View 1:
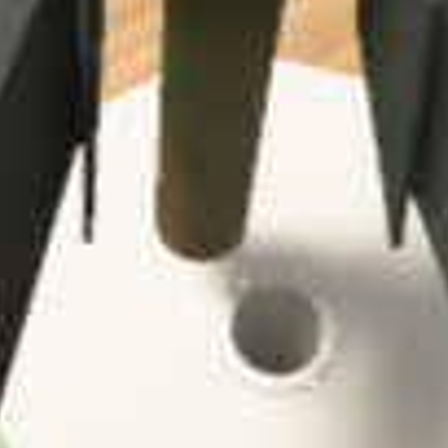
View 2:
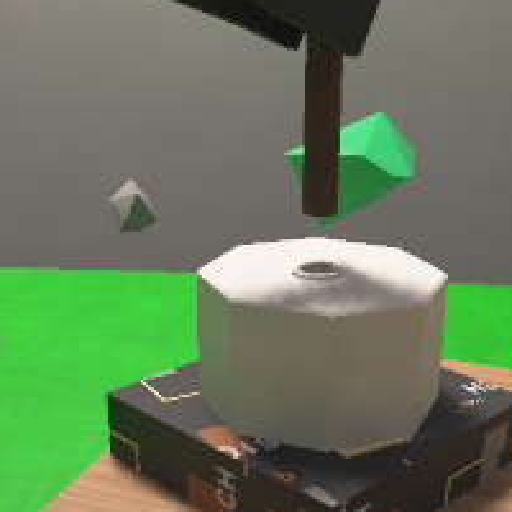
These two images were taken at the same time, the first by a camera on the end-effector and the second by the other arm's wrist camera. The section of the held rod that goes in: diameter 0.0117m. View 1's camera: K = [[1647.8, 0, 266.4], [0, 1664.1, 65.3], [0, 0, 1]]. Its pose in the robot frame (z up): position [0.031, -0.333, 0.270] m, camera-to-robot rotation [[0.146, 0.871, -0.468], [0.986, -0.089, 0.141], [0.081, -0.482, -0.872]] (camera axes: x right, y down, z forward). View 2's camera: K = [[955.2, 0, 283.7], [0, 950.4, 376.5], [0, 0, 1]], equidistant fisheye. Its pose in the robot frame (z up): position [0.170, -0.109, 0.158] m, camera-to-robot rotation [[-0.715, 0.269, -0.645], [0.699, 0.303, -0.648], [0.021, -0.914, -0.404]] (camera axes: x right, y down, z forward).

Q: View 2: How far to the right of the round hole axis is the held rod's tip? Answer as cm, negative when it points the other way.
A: 0.0

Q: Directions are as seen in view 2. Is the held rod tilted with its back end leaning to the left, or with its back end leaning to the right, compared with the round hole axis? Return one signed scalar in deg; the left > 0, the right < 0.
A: 0.1

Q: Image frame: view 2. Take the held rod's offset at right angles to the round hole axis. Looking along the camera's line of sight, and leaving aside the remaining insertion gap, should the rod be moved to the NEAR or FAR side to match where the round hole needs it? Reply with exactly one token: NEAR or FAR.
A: NEAR

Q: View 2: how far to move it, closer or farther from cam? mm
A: closer, 14 mm

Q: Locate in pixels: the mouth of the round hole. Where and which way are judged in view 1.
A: (277, 330)

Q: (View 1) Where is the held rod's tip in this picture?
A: (200, 218)

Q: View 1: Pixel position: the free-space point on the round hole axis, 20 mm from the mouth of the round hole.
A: (292, 271)

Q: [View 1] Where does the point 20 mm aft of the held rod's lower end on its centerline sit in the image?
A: (208, 146)

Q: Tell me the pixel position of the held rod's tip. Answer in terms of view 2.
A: (319, 212)

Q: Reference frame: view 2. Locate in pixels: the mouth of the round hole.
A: (317, 268)

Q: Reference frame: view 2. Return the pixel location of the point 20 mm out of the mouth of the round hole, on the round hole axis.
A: (319, 206)

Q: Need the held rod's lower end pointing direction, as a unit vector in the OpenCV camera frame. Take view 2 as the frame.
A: [-0.02, 0.92, 0.40]

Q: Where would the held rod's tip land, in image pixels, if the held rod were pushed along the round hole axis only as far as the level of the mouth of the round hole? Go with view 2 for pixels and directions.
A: (318, 255)

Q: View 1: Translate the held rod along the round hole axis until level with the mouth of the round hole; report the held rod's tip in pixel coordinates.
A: (195, 264)

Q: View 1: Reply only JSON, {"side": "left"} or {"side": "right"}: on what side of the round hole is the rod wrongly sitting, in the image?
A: {"side": "left"}

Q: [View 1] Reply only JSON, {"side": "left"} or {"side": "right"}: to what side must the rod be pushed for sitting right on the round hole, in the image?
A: {"side": "right"}
